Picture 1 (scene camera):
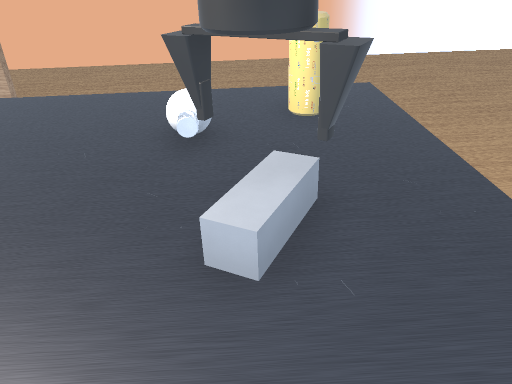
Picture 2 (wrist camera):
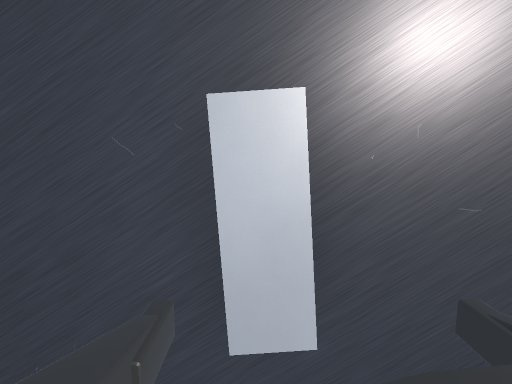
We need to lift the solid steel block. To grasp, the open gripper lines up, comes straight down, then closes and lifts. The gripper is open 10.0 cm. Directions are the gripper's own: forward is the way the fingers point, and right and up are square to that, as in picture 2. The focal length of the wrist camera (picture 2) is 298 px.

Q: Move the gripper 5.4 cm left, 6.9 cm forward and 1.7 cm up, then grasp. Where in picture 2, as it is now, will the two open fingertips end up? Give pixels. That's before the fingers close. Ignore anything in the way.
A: (110, 224) and (284, 224)

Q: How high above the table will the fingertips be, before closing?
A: 0.8 cm

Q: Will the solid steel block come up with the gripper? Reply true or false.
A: false
